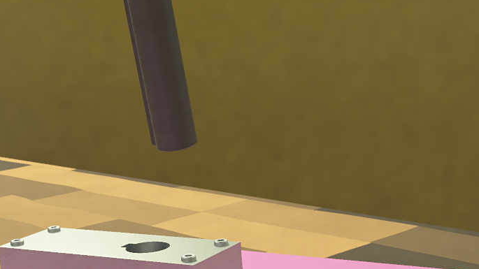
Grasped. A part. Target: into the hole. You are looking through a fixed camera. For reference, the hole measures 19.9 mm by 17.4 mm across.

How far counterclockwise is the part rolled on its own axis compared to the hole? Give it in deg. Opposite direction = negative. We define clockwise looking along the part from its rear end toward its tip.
-2.9

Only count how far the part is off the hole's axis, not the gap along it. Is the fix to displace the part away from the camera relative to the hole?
Yes

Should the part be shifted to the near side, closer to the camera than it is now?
No

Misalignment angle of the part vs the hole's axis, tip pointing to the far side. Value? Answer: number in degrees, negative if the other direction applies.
8.2

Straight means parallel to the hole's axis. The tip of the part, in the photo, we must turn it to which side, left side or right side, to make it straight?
left

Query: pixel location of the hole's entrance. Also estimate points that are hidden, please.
(147, 247)

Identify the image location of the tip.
(177, 144)

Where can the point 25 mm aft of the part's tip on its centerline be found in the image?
(164, 80)

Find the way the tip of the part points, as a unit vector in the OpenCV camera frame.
[0.17, 0.94, 0.31]

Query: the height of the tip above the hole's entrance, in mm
40.6

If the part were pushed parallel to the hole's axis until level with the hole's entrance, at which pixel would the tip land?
(185, 250)

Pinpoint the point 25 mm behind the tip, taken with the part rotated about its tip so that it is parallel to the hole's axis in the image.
(171, 78)

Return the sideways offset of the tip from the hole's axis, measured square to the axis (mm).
17.5
